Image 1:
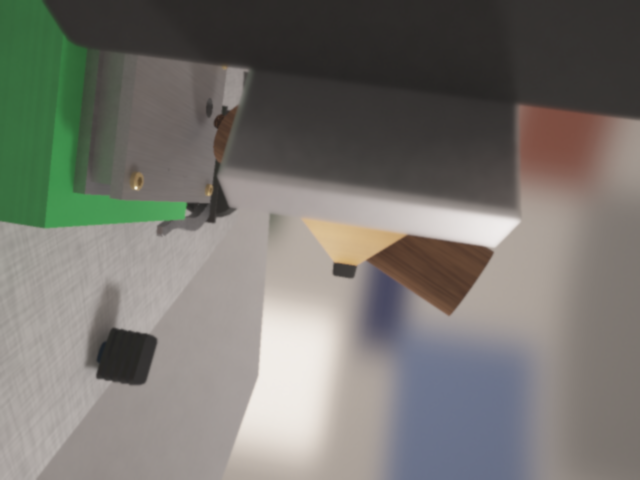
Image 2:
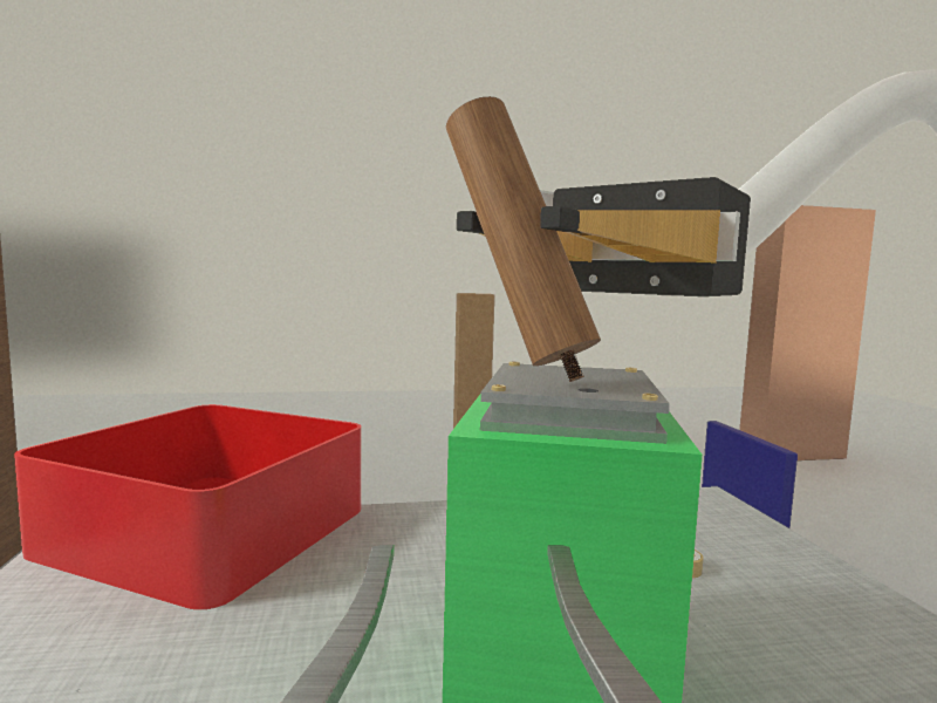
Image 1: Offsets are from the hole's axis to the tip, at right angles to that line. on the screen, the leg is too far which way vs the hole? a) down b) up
a
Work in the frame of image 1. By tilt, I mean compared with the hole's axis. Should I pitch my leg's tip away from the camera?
No.
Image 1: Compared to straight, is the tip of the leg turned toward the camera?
No
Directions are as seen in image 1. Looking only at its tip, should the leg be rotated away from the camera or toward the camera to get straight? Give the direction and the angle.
Toward the camera, 19°
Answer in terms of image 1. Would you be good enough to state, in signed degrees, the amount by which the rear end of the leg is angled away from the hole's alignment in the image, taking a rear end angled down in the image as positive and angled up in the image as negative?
+21°
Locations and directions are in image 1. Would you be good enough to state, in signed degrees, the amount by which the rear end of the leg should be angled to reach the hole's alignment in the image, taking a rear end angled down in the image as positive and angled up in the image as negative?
-21°
